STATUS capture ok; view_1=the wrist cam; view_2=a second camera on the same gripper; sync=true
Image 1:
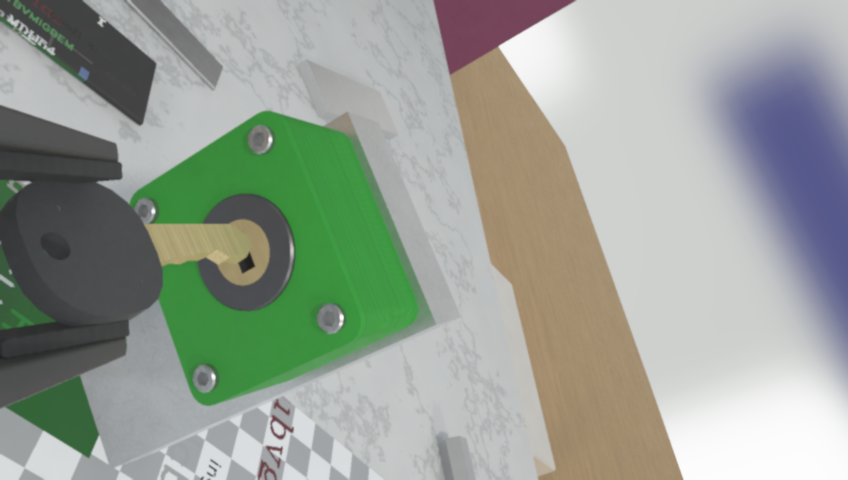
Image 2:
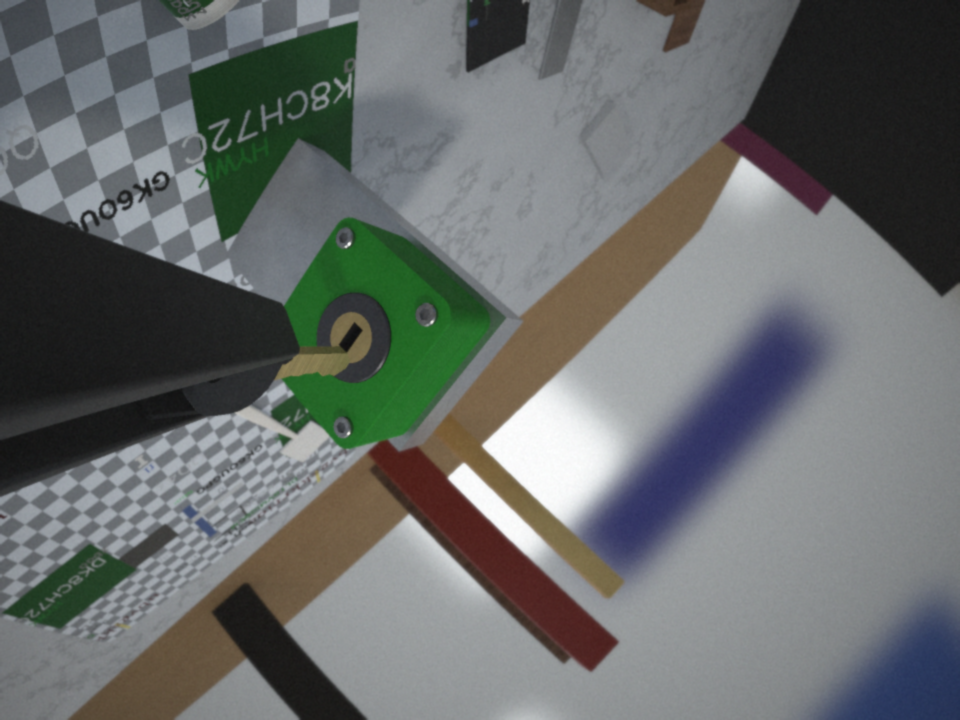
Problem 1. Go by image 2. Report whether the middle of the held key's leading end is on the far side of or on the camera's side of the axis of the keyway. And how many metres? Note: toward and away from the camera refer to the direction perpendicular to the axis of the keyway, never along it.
camera's side, 0.005 m
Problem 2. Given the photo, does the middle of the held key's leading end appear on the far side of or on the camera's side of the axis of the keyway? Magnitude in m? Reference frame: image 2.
camera's side, 0.005 m
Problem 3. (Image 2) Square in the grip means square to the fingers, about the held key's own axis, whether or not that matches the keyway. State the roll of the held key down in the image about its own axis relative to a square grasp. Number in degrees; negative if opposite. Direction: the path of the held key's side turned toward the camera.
-26.3
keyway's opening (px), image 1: (242, 252)
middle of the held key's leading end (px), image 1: (244, 244)
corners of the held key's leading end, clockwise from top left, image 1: (236, 243), (247, 235), (251, 246), (241, 253)
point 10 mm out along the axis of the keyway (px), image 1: (207, 253)
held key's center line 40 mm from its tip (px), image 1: (49, 252)
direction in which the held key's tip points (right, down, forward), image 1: [0.38, -0.02, 0.92]
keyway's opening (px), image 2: (350, 337)
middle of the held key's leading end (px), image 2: (344, 361)
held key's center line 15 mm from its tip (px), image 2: (302, 363)
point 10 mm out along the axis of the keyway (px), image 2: (326, 336)
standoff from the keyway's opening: 0.009 m
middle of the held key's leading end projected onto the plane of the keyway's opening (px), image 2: (364, 360)
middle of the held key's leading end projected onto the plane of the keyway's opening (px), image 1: (273, 244)
